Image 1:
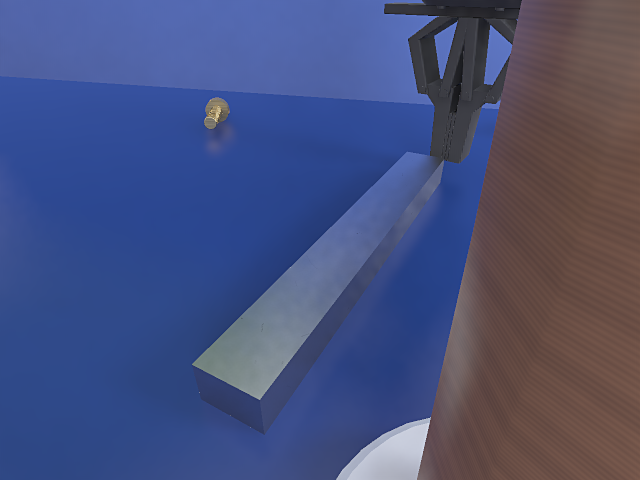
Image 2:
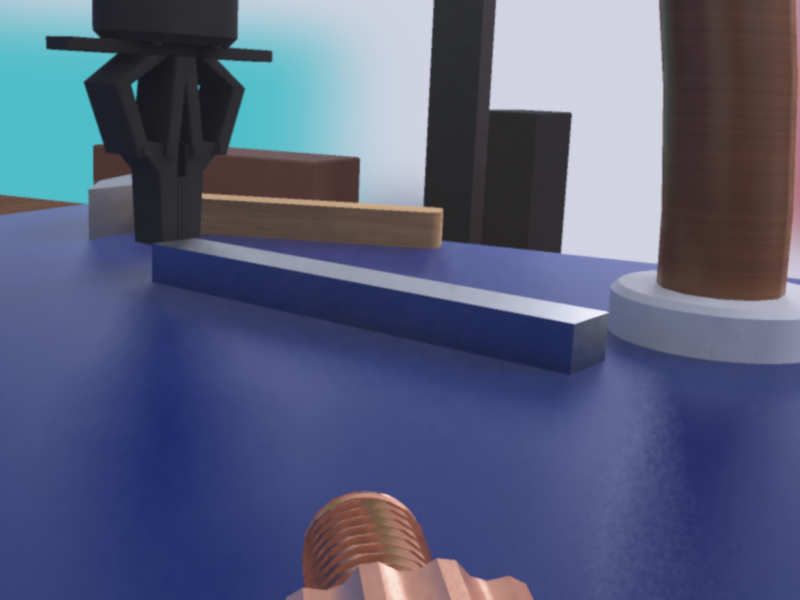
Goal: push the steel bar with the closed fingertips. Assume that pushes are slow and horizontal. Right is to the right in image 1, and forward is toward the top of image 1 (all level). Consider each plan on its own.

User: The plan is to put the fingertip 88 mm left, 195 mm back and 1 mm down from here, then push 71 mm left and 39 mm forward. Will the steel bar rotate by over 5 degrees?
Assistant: Yes.

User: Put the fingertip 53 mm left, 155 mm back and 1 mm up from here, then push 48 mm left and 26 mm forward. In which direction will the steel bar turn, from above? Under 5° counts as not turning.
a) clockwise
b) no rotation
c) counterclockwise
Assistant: a

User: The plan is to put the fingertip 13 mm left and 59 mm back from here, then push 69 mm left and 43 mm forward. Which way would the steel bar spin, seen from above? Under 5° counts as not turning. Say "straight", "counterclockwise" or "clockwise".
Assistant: counterclockwise

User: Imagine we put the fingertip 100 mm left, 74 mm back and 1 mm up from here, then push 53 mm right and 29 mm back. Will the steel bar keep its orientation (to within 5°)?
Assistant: No

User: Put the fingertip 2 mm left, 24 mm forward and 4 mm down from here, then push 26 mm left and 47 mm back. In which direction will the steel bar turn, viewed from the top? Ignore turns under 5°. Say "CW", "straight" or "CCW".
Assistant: straight

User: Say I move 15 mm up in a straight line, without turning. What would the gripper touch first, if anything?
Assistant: Nothing

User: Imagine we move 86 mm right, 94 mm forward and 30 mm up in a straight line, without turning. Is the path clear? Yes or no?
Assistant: Yes

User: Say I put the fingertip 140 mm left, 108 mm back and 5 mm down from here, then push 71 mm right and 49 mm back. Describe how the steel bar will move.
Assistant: It slides, and turns counterclockwise by about 25° (seen from above).

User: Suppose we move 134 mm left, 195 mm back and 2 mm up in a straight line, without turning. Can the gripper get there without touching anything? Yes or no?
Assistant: No
